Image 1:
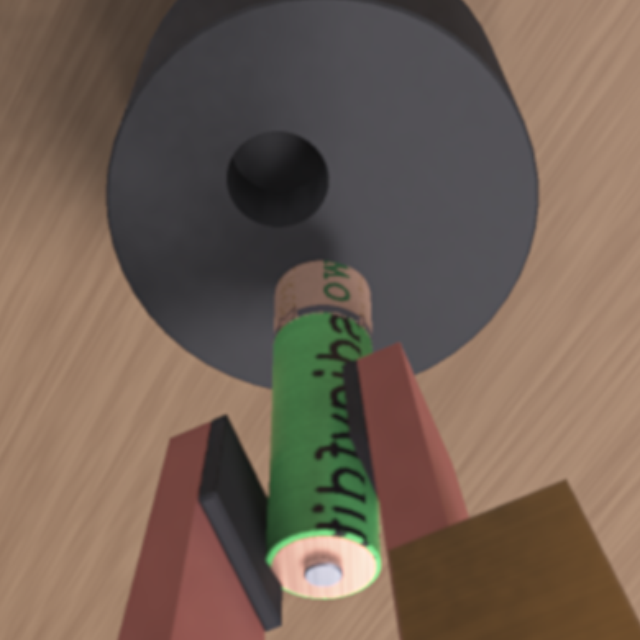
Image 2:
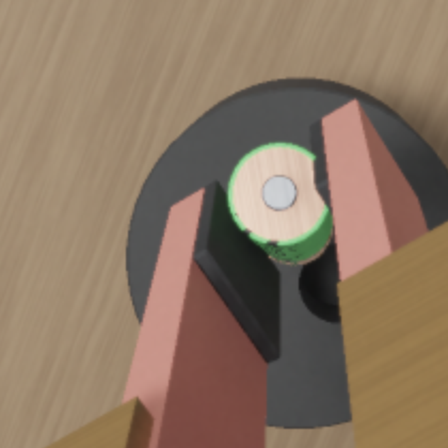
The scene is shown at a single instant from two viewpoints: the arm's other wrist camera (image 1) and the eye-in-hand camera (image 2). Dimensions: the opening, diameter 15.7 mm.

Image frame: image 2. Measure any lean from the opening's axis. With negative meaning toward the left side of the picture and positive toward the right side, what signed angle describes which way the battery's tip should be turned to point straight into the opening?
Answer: -1.6°
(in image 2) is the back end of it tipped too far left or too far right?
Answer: left
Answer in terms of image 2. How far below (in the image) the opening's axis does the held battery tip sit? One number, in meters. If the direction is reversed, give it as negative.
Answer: -0.0132
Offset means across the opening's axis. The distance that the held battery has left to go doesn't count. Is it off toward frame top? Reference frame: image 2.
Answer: Yes
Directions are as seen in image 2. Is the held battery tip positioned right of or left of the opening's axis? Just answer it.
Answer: left
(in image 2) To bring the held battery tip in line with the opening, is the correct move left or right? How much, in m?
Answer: 0.0086 m right
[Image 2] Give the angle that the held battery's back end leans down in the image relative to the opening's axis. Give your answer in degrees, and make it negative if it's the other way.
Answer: -15.4
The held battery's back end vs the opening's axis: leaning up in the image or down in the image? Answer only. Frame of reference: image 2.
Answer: up
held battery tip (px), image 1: (322, 295)
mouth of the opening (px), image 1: (277, 180)
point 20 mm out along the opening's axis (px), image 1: (275, 234)
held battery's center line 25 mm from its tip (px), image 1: (323, 418)
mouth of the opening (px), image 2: (339, 283)
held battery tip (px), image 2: (293, 226)
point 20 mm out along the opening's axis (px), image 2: (342, 310)
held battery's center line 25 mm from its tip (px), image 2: (287, 212)
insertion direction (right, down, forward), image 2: [-0.01, -0.09, 1.00]
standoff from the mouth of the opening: 0.0106 m
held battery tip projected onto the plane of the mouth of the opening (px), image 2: (294, 216)
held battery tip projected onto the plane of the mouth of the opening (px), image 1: (321, 264)
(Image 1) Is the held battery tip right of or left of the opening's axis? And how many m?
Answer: 0.0069 m right
